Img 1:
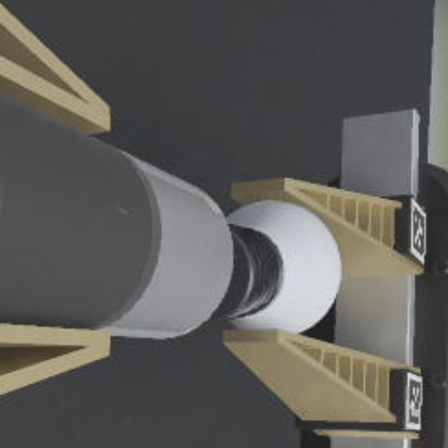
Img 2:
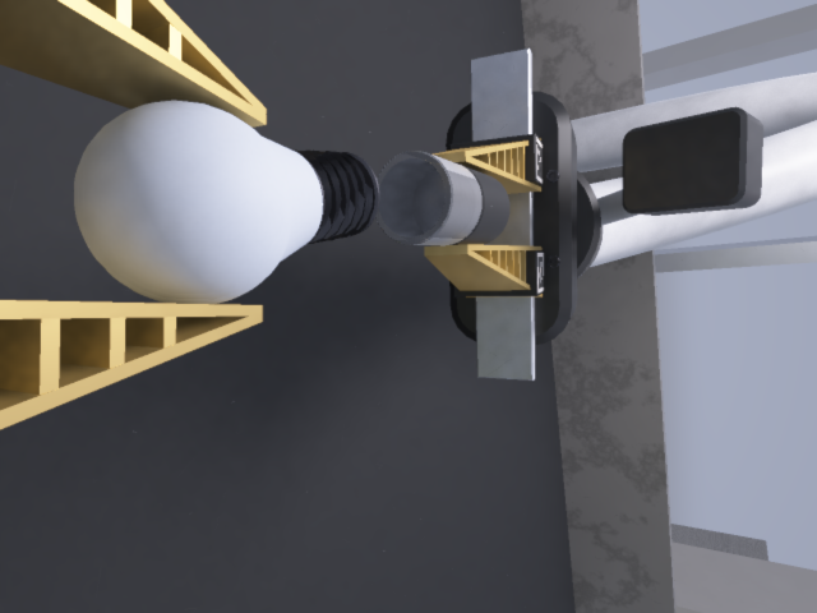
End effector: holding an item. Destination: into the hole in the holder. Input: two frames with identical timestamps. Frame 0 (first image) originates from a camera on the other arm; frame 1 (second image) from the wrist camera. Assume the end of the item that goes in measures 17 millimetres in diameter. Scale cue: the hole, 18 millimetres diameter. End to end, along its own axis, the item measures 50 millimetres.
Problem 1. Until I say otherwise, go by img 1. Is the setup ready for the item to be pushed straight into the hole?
No. Swing the item's back end 7 degrees down in the image and 6 degrees toward the camera, pivoting on its leading end. Shift the item 3.7 mm toward the camera. Then push it straight in.

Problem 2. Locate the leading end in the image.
(205, 272)

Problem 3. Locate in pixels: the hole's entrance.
(162, 259)

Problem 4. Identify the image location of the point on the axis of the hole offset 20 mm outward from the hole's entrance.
(228, 276)

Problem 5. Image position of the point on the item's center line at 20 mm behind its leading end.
(247, 271)

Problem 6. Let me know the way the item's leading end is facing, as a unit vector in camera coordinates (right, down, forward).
[-0.22, 0.14, -0.96]

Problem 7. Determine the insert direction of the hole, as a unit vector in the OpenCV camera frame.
[-0.30, 0.00, -0.95]

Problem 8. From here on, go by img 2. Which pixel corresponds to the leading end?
(348, 194)

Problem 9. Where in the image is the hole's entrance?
(410, 198)

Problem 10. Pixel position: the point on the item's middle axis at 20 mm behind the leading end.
(273, 200)

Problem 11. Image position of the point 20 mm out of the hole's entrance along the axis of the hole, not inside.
(360, 188)

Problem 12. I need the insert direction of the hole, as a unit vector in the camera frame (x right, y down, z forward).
[0.49, -0.10, 0.86]

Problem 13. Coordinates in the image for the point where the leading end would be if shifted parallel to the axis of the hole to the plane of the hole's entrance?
(396, 202)

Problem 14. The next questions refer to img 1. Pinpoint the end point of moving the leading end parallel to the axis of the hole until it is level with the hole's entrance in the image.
(139, 256)

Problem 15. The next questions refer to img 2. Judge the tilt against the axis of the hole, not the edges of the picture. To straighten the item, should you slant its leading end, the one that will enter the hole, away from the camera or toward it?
away

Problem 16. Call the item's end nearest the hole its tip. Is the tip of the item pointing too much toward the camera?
Yes

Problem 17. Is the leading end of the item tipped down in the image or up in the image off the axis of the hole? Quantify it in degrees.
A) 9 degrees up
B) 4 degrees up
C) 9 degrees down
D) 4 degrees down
A

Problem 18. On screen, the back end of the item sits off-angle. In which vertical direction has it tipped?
Down
